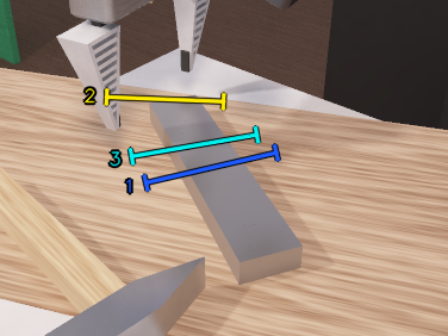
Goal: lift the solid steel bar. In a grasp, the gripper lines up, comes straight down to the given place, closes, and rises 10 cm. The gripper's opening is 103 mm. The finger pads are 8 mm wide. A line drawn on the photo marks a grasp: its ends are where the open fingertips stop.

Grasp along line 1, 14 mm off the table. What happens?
It's held firmly, and lifts cleanly.
